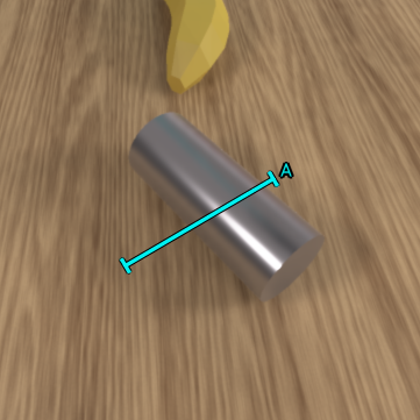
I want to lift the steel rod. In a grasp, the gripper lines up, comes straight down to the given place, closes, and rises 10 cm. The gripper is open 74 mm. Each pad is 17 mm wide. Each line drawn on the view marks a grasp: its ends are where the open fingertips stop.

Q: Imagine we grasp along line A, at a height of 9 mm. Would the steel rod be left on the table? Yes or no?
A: No
